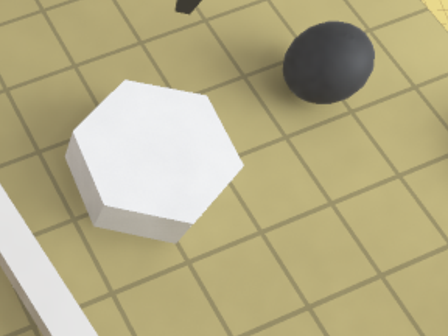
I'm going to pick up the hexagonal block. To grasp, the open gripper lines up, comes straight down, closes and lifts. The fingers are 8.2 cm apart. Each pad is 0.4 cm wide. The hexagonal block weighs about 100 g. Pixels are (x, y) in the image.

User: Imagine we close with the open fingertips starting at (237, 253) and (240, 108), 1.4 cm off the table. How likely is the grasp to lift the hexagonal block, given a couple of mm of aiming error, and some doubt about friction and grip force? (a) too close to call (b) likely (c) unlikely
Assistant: c
